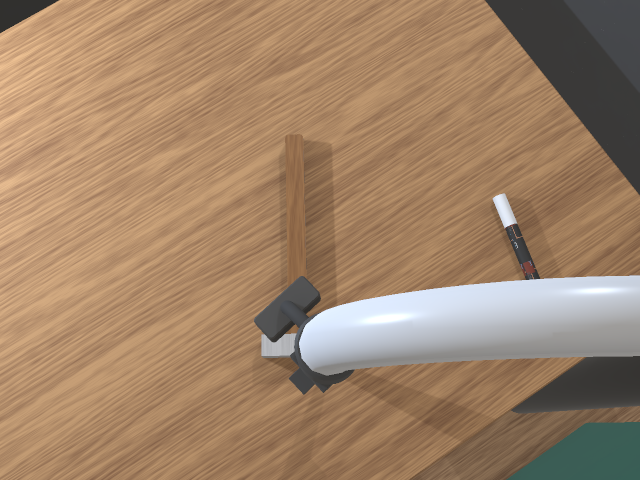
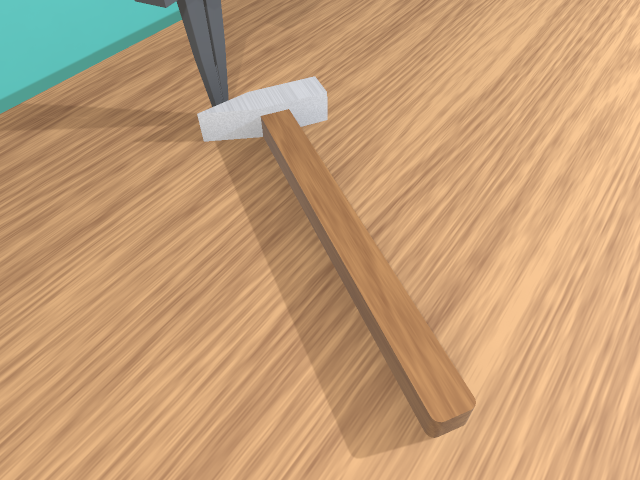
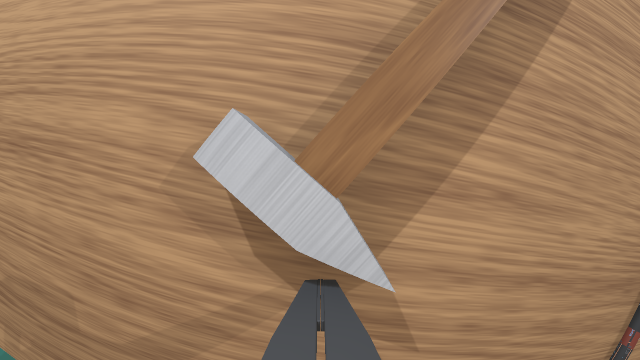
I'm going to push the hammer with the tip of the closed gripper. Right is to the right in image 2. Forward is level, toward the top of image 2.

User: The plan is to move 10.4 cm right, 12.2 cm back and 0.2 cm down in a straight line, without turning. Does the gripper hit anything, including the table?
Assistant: Yes.
